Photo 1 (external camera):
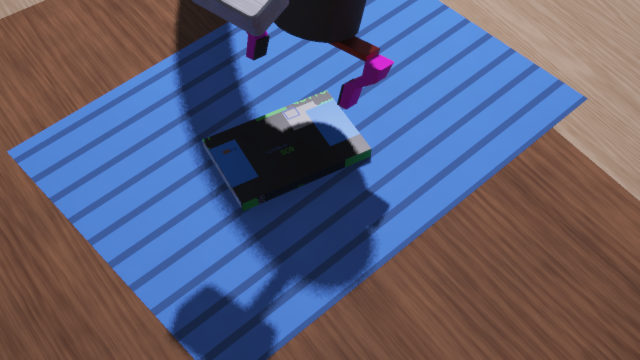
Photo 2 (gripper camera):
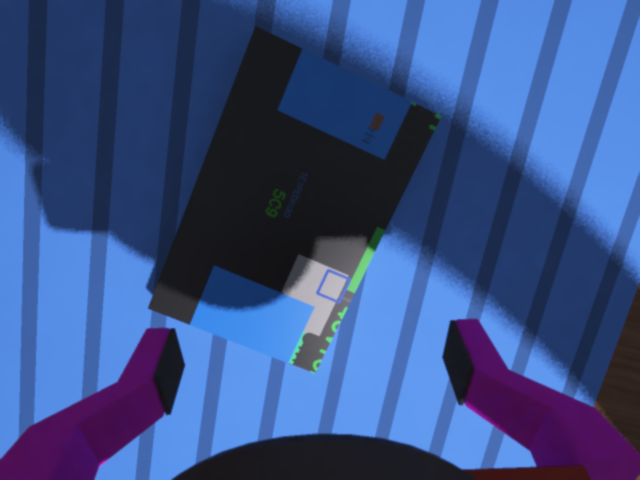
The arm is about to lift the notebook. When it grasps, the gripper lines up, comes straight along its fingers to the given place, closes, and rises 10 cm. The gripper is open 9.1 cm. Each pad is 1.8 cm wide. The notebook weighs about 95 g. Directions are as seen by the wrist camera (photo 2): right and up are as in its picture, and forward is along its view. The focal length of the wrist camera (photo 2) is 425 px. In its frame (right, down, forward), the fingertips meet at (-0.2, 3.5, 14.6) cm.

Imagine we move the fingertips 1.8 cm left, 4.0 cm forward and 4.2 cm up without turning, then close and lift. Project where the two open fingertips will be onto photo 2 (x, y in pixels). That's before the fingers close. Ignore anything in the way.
(170, 226) and (378, 221)

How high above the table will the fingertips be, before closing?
1.0 cm

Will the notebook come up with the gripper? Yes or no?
No

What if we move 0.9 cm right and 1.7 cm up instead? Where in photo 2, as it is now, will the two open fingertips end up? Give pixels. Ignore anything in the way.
(206, 296) and (471, 289)

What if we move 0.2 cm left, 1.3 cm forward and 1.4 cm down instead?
(187, 375) and (430, 368)

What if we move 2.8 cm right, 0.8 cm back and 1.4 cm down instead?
(260, 395) and (539, 386)

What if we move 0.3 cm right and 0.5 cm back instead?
(183, 350) and (457, 342)

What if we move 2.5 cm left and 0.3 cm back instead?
(101, 349) and (373, 341)

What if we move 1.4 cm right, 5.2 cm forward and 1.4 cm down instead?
(248, 348) and (443, 342)
